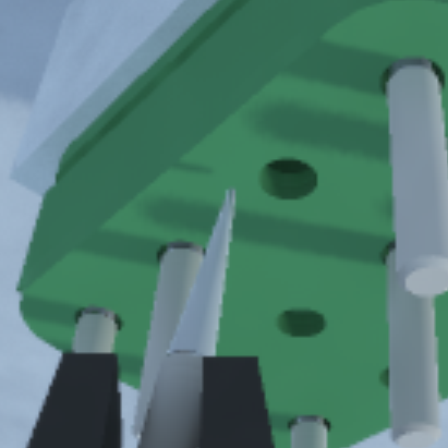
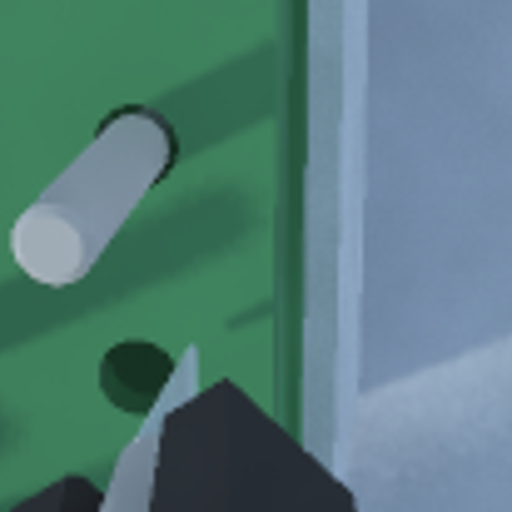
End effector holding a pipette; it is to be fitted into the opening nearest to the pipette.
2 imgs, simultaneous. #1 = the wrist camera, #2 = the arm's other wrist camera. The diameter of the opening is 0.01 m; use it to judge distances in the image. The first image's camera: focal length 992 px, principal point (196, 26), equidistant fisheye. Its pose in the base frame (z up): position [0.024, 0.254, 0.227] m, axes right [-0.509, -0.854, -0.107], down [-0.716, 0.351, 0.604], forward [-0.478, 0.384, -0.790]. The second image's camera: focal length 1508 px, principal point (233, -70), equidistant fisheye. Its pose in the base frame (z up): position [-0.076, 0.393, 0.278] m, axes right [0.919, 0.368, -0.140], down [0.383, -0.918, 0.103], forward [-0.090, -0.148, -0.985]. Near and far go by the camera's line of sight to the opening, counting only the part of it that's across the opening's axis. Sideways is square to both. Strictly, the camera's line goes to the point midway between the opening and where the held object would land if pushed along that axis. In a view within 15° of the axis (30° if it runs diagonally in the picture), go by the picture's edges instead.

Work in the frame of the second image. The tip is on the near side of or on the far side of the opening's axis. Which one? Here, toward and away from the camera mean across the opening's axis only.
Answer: near side
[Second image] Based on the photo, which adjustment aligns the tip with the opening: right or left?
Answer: left
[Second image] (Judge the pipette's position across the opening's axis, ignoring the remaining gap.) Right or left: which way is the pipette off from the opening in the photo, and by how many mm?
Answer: Right, 4 mm
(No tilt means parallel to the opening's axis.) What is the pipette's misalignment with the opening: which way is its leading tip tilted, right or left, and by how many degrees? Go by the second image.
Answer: Left, 3 degrees
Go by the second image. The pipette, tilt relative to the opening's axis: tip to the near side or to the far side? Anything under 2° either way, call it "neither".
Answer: far side
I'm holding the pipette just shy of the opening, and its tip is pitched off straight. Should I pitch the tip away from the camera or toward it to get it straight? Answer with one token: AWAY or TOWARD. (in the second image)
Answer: TOWARD
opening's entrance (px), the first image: (288, 179)
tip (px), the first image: (232, 191)
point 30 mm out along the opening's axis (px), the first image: (279, 324)
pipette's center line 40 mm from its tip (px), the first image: (182, 392)
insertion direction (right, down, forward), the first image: [0.11, -0.60, 0.79]
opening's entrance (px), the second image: (138, 378)
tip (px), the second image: (192, 350)
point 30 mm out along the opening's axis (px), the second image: (81, 487)
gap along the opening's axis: 4 mm
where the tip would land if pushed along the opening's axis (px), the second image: (197, 339)
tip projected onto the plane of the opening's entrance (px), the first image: (233, 175)
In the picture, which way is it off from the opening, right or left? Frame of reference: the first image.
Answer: left
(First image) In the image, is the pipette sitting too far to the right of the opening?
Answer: No
